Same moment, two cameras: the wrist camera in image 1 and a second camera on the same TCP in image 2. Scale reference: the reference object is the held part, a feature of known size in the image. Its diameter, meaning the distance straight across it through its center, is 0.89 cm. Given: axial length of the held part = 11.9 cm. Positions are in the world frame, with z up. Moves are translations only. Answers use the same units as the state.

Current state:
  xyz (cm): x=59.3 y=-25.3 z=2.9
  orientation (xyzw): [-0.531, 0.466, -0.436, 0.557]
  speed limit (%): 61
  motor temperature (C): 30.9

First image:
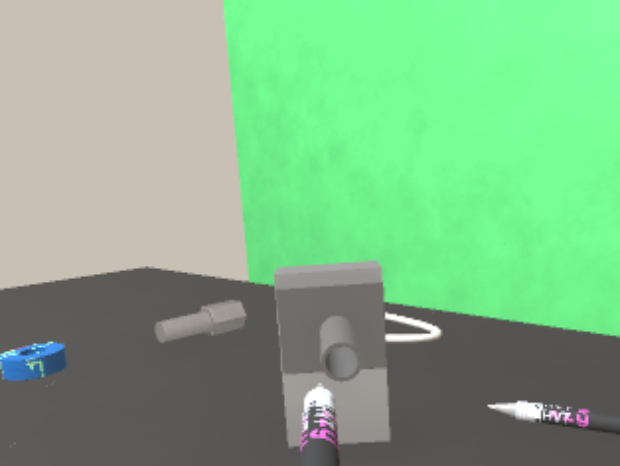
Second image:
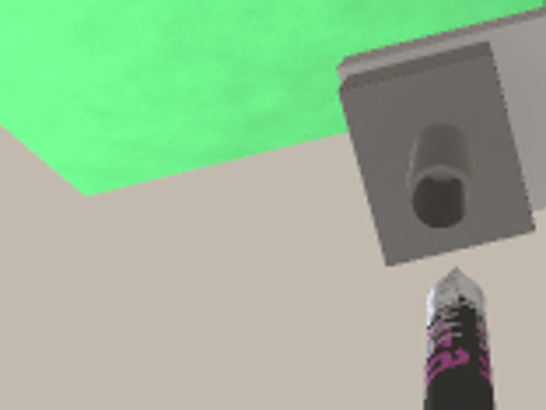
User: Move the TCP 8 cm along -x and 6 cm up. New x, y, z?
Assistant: x=51.3 y=-25.3 z=8.9
